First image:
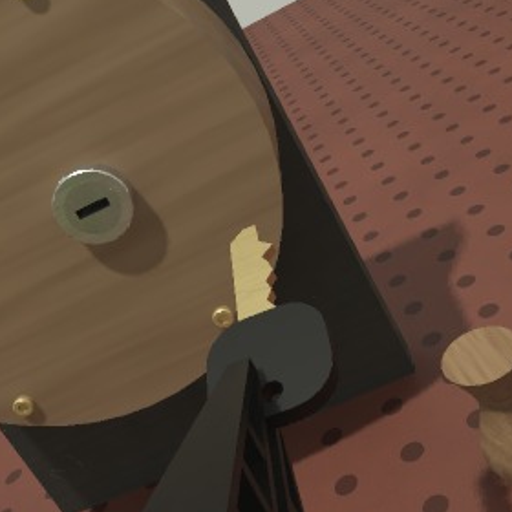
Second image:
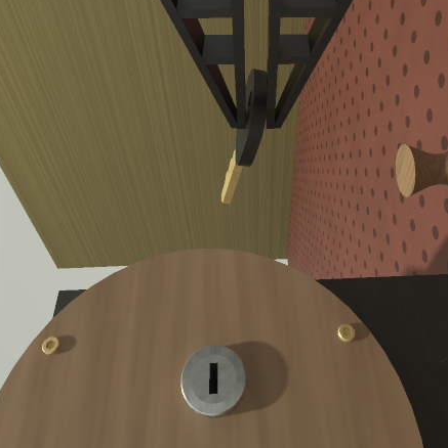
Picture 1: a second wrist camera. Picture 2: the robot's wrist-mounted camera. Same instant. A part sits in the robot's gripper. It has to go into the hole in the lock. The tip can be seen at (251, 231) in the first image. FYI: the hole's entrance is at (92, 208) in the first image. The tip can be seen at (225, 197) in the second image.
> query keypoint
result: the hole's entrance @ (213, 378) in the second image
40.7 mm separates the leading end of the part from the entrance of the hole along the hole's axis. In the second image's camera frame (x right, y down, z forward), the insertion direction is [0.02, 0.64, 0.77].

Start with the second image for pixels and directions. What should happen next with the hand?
Swing the part's rear end 13.0 degrees to the left and 2.5 degrees further from the camera, pivoting on its tip. Twist it 3.4 degrees anticlockwise, as seen from its rear end. Move the part 12 mm to the left and 42 mm nearer to the camera. Then push it straight in.
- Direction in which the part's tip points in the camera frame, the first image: [-0.09, -0.52, 0.85]
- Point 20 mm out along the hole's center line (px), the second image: (208, 360)
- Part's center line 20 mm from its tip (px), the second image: (237, 157)
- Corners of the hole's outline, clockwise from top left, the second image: (209, 363), (217, 362), (217, 393), (209, 394)
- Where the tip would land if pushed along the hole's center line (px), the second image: (230, 257)
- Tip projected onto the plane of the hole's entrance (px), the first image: (251, 158)
